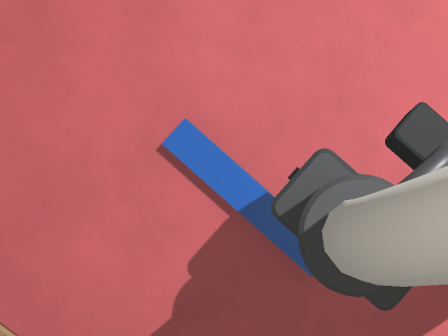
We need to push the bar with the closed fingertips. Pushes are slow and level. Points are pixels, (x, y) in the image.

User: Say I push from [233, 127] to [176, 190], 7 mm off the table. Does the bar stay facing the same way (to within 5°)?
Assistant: No
